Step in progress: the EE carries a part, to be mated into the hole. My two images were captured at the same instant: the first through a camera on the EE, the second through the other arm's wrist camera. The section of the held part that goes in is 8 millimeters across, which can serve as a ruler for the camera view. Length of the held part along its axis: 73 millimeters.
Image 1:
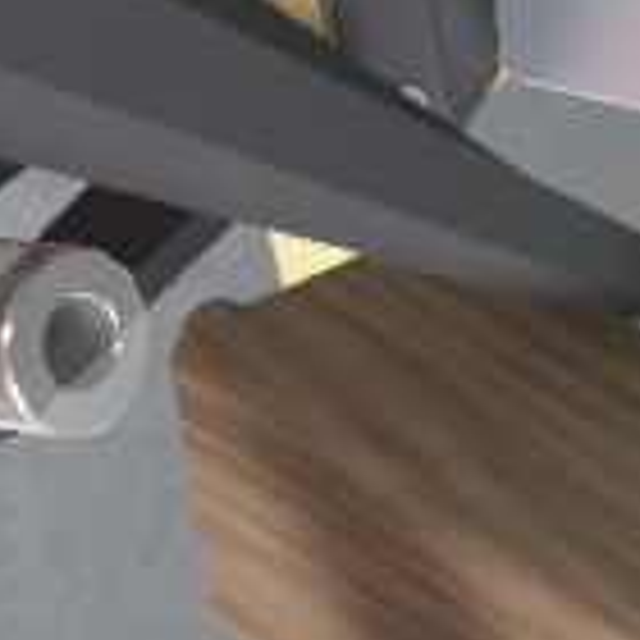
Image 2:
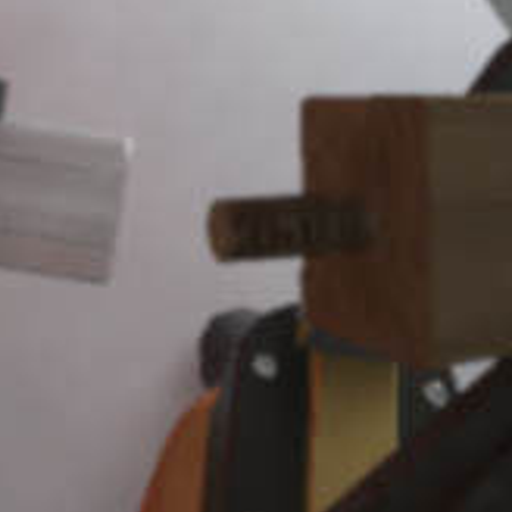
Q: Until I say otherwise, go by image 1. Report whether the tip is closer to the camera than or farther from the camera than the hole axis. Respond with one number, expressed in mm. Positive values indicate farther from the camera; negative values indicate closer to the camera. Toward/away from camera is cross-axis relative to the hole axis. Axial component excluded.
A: 3.2
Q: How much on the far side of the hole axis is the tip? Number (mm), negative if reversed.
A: 3.2
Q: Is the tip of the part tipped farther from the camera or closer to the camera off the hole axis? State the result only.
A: farther
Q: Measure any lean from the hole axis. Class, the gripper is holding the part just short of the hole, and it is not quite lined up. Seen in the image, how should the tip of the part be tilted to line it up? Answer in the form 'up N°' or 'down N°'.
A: down 18.8°
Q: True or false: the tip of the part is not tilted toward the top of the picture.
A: False
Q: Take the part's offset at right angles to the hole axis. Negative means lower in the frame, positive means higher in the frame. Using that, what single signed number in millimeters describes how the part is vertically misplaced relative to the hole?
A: +2.2 mm
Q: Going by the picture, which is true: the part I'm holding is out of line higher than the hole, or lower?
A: higher
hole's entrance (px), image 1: x=82, y=342
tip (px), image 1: x=211, y=334
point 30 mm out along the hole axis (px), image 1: x=356, y=376
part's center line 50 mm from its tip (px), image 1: x=608, y=584
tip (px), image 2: x=217, y=231
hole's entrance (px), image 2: x=120, y=212
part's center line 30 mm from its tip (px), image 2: x=440, y=215
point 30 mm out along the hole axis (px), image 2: x=365, y=251
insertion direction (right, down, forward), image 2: [-0.99, -0.16, 0.01]
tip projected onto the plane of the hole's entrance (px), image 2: x=119, y=215
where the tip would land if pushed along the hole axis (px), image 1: x=110, y=322
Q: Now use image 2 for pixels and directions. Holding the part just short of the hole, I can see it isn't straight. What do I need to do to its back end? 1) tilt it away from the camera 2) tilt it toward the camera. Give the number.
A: 2
